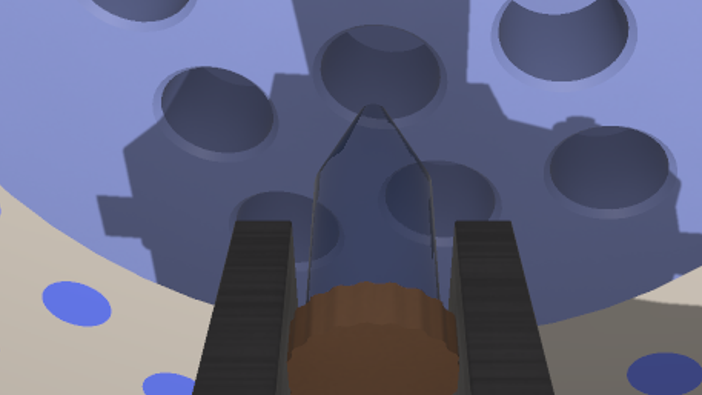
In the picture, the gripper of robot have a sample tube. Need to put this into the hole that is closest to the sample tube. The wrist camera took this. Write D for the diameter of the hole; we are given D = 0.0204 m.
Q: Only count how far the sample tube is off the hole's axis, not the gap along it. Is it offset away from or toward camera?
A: Away
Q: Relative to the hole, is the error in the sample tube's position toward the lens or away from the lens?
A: Away from the lens
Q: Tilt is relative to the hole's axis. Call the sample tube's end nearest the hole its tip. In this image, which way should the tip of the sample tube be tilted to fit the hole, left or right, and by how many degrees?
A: Right, 6 degrees
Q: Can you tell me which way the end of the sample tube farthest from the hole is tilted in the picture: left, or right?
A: Right
